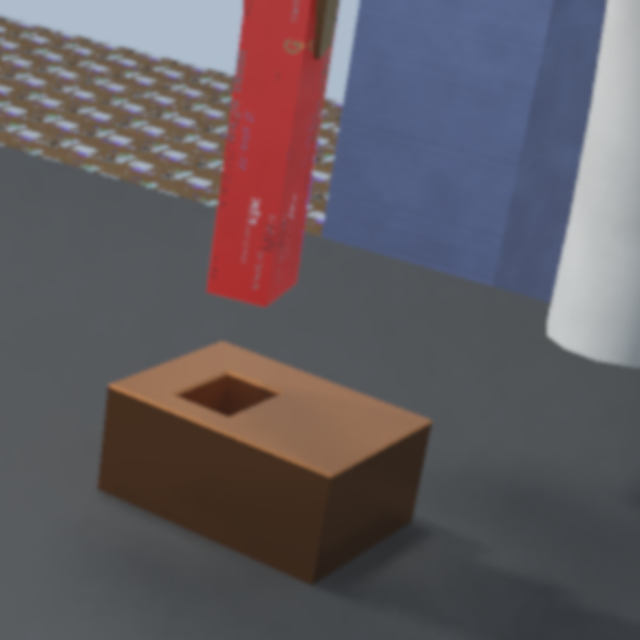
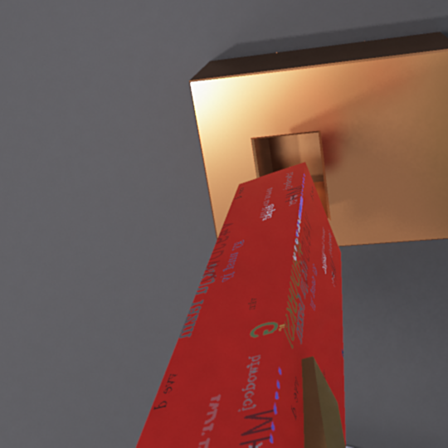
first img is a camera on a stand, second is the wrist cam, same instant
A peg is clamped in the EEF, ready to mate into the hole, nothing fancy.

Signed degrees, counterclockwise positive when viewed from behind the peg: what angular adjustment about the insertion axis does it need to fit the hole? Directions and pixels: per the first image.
-13.6

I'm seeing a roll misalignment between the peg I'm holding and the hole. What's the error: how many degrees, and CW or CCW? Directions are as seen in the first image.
13.6° CCW

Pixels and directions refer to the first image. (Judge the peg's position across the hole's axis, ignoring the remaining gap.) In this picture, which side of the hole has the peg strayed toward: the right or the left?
It has strayed toward the right.

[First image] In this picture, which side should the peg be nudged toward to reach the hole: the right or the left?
It should be nudged toward the left.
